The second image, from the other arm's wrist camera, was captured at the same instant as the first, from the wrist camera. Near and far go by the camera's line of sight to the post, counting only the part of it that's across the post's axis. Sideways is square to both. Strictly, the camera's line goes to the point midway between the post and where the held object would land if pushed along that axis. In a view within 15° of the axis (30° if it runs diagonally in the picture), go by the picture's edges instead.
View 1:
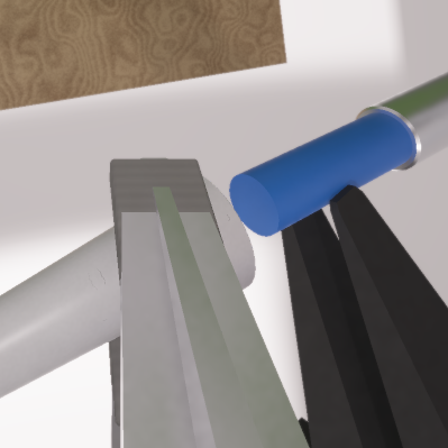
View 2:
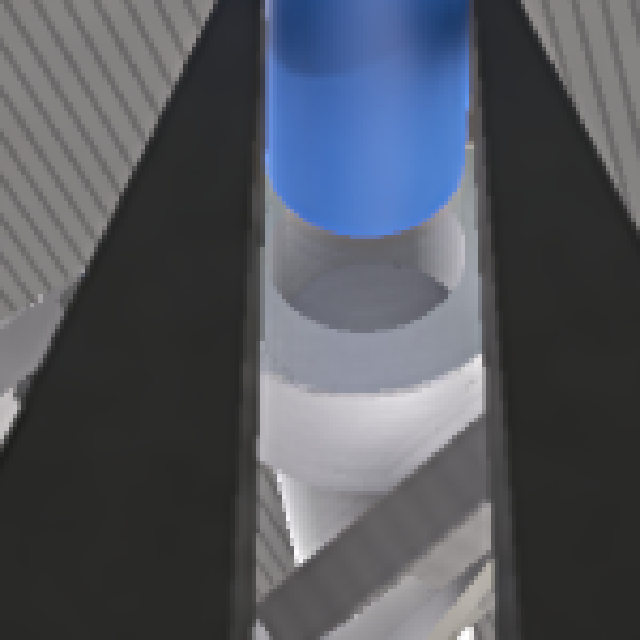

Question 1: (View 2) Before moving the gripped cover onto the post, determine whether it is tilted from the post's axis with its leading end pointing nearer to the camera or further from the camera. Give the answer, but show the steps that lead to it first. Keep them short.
Leading end at [366, 252]
30 mm back along its center line: [383, 484]
If it were straight, that would be at [364, 460]
The difference has a component of 24.4 px nearer to the camera
At about 10.98 px/mm, that's 24.4 / 10.98 = 2.2 mm
Its back end leans asin(2.2 / 30) = 4° that way, so its leading end points further from the camera
Answer: Further
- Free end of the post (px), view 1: [252, 205]
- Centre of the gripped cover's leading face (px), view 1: [210, 226]
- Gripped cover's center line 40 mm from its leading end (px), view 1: [34, 326]
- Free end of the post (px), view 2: [365, 154]
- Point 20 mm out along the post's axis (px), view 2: [363, 312]
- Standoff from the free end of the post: 11.7 mm
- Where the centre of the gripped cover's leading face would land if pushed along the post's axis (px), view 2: [367, 156]
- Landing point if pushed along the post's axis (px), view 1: [252, 205]

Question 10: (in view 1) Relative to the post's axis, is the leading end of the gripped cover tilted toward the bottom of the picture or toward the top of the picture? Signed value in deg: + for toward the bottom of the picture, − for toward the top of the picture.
-2

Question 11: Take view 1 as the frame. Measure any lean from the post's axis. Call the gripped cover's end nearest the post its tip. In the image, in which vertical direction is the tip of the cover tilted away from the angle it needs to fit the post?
Up
